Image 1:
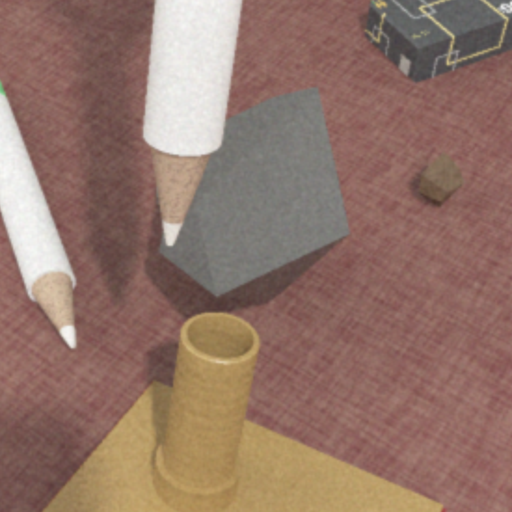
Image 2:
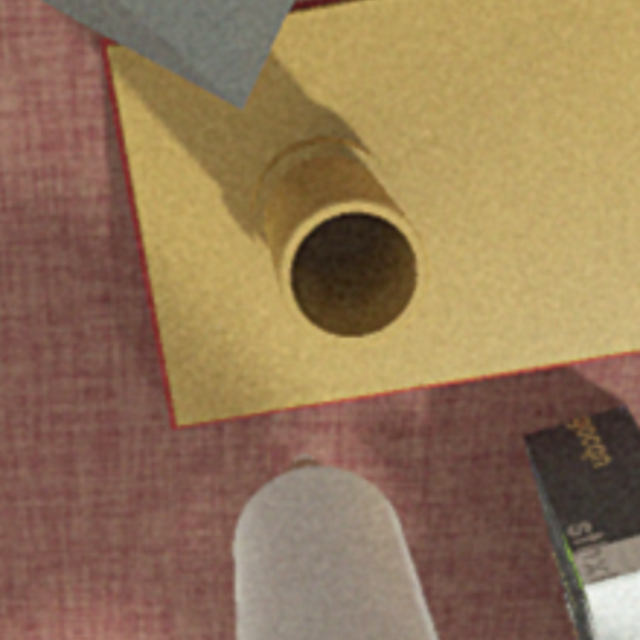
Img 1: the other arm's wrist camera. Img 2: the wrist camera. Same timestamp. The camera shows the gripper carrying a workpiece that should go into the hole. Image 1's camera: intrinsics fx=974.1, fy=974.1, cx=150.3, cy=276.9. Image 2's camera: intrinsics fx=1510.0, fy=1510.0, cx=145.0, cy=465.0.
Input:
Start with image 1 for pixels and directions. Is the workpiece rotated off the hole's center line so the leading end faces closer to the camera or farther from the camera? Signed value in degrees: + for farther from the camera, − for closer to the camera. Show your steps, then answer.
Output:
If it were straight, the workpiece would be seen about 57° from end-on
It's seen about 57° from end-on
Its rear end leans 57 - 57 = 0°
=> 0
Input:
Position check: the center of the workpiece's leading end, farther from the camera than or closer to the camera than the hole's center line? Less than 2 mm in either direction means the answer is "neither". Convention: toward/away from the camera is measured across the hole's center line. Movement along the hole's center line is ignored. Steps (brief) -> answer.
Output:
Image 1: leading end at x=169, y=243, hole at x=220, y=336
Image 2: leading end at x=302, y=460, hole at x=353, y=275
Let g be the gap along the axis, d the offset away from image 1's camera, and s the offset to the right in image 1
s ≈ -15.6 mm
In image 1 it looks 19.0 mm out along the axis: 0.79 g + 0.62 d + 0.02 s = 19.0
In image 2 it looks 17.3 mm out along the axis: 0.22 g - 0.97 d - 0.08 s = 17.3
Solving: g = 31.8 mm, d = -9.3 mm
=> closer
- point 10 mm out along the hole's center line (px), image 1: x=225, y=305
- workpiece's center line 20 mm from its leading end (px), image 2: x=313, y=518
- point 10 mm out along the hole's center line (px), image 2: x=361, y=290
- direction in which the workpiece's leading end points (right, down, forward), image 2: [0.04, -0.32, 0.95]
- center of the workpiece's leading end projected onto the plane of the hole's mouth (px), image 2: x=288, y=387
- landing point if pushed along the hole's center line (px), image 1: x=156, y=349
